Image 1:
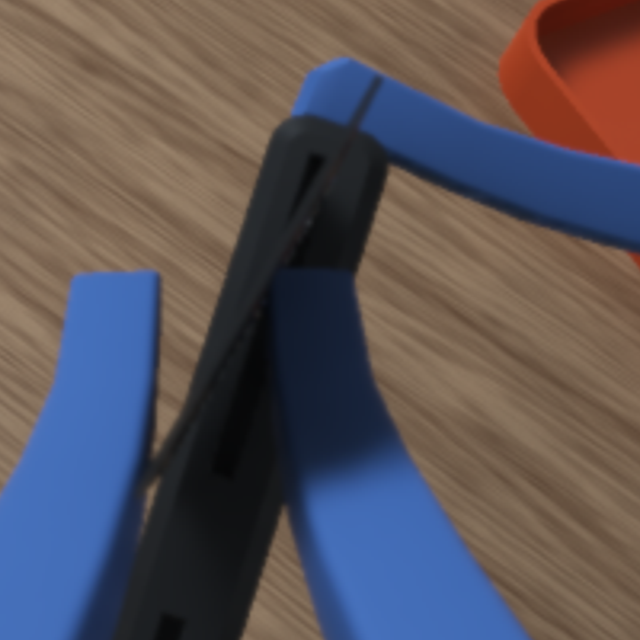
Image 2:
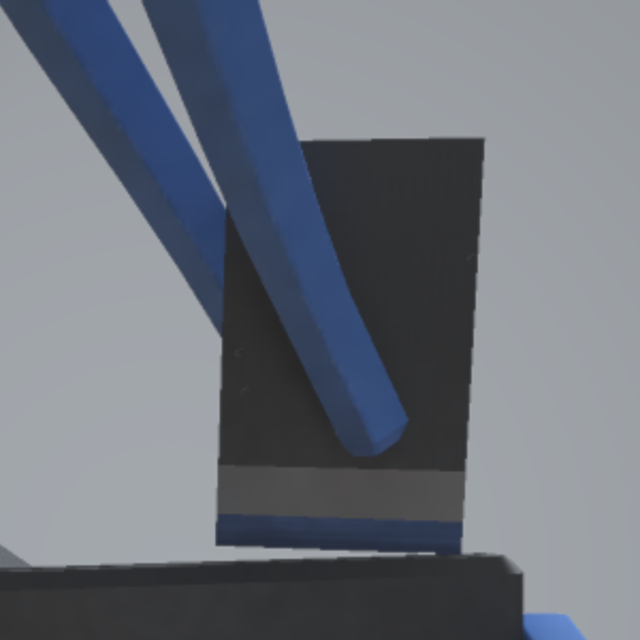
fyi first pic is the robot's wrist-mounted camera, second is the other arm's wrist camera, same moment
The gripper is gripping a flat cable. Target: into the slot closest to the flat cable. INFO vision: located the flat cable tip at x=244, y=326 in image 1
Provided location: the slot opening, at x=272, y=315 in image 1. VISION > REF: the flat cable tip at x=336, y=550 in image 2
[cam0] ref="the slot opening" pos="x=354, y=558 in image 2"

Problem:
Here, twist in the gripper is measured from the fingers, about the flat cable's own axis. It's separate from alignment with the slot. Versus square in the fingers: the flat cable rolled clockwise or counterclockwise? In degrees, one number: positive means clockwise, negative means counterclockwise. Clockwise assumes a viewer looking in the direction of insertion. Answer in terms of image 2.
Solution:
31.0
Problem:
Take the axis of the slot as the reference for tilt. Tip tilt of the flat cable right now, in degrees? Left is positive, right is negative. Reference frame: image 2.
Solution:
+3.3°
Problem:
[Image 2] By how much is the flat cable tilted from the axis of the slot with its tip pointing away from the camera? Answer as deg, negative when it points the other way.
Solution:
1.3
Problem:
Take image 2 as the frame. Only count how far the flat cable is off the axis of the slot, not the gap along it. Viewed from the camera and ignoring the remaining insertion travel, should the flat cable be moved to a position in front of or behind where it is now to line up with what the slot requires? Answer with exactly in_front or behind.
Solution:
in_front
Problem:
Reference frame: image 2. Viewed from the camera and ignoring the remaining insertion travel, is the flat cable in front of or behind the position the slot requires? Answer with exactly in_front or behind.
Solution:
behind
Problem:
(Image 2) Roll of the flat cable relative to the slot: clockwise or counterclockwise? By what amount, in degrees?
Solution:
Clockwise, 12.2°
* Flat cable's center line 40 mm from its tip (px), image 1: x=256, y=293
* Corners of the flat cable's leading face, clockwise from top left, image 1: x=317, y=190, x=326, y=195, x=169, y=466, x=161, y=461
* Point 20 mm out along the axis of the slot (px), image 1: x=269, y=309
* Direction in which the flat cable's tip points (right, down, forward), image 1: [-0.01, 0.14, 0.99]
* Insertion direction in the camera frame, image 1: [0.04, 0.11, 0.99]
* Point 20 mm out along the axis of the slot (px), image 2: x=352, y=391
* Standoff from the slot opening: 1 mm
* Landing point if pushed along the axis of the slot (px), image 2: x=336, y=558
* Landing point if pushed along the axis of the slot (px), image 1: x=245, y=327
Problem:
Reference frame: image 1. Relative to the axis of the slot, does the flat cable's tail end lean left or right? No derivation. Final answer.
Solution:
Right
